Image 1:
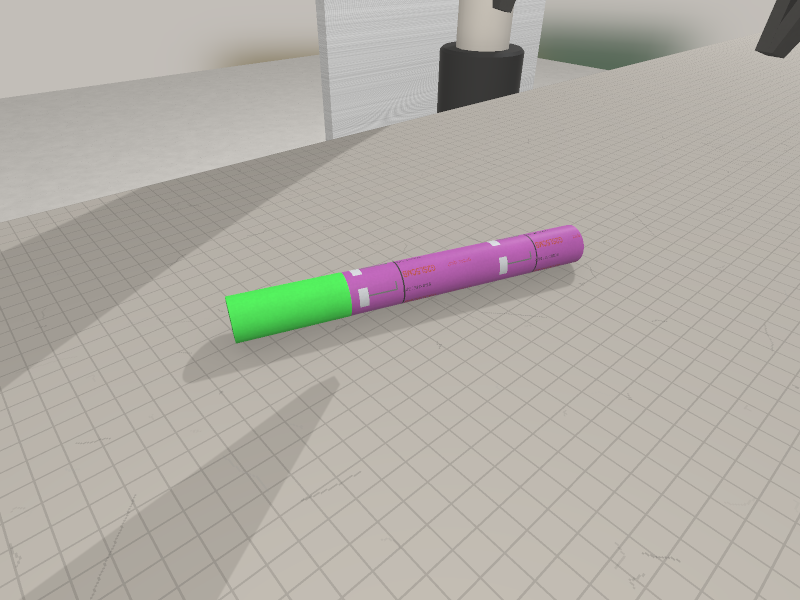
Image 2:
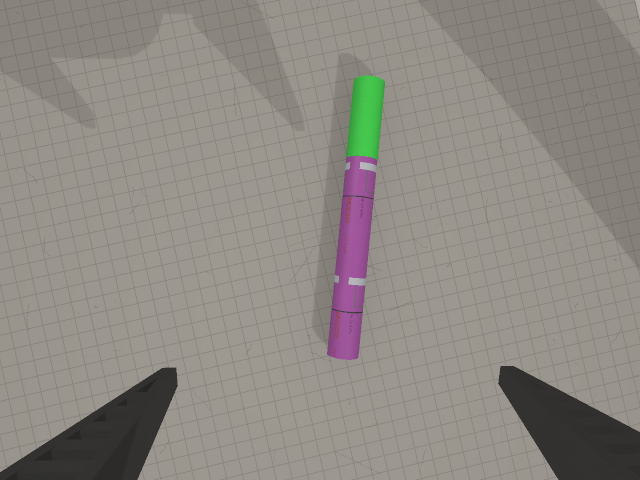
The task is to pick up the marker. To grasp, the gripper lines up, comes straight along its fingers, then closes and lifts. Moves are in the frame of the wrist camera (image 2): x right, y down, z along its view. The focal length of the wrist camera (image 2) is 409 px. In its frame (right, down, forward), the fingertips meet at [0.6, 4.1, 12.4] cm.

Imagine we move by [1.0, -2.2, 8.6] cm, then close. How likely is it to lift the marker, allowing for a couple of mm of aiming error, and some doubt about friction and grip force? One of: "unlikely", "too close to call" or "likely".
likely

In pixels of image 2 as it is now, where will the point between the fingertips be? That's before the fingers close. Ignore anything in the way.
[351, 277]

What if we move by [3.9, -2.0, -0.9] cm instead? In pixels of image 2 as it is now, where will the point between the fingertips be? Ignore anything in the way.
[479, 315]

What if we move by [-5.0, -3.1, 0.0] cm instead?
[174, 273]

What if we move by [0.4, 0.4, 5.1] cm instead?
[342, 346]

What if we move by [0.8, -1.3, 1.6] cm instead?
[360, 321]

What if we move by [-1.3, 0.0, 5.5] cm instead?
[303, 333]

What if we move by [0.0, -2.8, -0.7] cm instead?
[341, 286]
